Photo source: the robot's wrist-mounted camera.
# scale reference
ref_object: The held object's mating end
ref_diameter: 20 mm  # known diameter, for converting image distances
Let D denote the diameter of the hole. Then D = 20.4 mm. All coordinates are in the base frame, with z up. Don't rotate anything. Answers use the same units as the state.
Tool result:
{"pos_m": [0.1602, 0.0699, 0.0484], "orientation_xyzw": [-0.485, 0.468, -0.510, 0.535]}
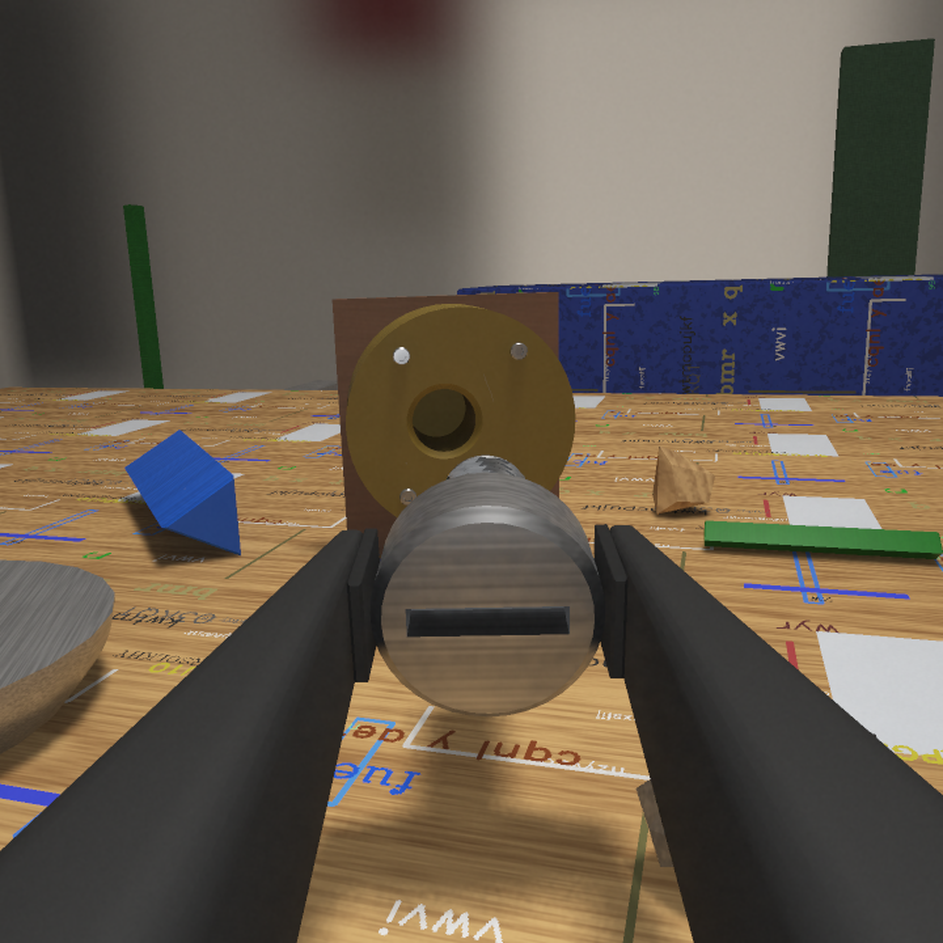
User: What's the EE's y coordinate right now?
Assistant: 0.0699 m
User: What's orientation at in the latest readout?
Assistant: [-0.485, 0.468, -0.510, 0.535]
